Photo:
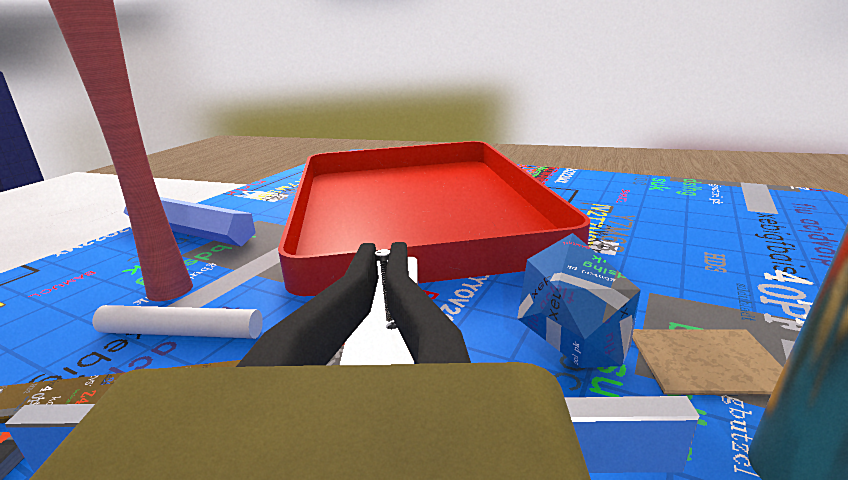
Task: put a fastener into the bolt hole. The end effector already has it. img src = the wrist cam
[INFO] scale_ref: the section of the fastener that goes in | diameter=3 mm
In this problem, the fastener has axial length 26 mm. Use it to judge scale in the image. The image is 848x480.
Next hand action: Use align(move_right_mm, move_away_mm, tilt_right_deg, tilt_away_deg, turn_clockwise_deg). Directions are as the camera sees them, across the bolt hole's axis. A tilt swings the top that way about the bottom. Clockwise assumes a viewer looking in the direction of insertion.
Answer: align(0.6, 0.1, 1, -4, 0)
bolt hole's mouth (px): (392, 325)
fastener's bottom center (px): (389, 319)
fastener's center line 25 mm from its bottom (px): (383, 254)
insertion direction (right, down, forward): [0.05, 0.91, 0.40]
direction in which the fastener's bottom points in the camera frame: [0.06, 0.94, 0.34]
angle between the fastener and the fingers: 96°
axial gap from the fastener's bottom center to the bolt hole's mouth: 3 mm
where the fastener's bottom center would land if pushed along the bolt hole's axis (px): (390, 326)
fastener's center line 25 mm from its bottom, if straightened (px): (384, 256)
